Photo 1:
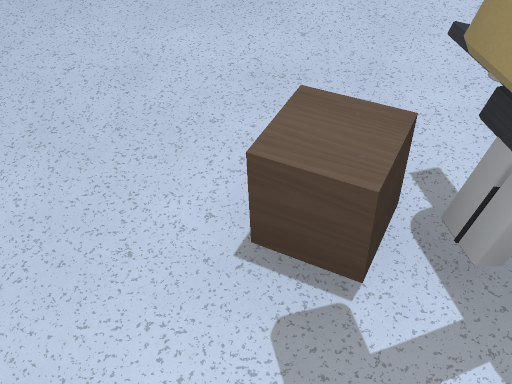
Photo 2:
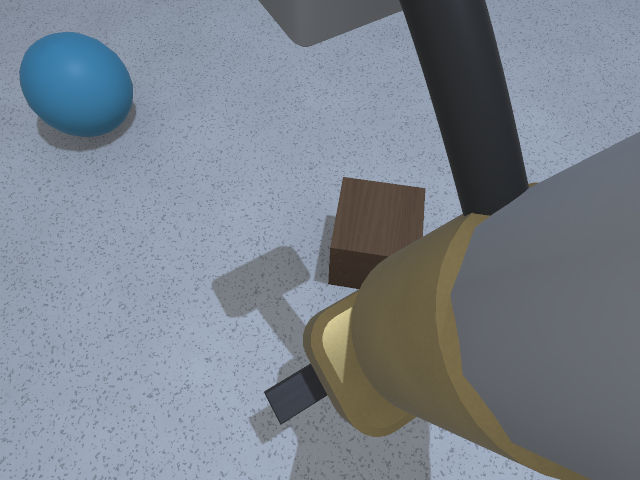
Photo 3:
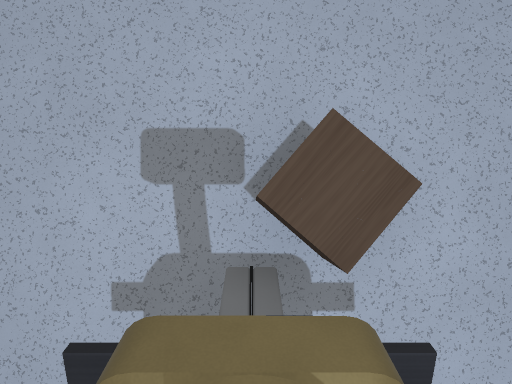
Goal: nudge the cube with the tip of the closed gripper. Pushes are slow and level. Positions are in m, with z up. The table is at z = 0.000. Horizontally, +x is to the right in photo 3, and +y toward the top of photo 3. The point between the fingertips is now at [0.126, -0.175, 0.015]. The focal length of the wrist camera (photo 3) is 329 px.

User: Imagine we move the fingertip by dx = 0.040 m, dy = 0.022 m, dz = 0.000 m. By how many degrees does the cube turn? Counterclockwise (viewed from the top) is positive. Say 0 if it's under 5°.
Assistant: 32

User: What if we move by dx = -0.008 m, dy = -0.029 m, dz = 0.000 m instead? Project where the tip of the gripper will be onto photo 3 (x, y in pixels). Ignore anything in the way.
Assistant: [235, 337]
